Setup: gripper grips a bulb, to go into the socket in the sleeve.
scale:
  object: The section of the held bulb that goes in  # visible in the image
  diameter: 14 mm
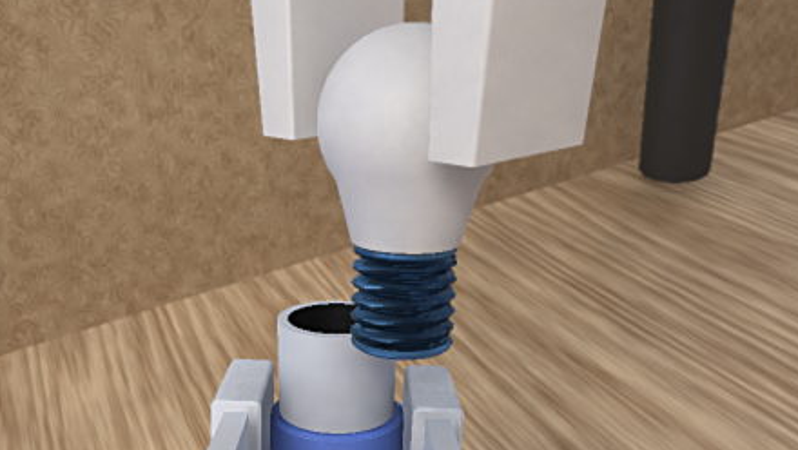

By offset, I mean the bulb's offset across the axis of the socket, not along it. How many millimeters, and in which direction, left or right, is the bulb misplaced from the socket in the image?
9 mm, right
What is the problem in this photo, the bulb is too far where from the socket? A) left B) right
B
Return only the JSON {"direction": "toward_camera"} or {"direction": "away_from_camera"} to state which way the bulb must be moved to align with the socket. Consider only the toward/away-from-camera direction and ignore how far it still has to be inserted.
{"direction": "away_from_camera"}
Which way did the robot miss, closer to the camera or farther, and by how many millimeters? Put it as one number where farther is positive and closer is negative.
-14 mm
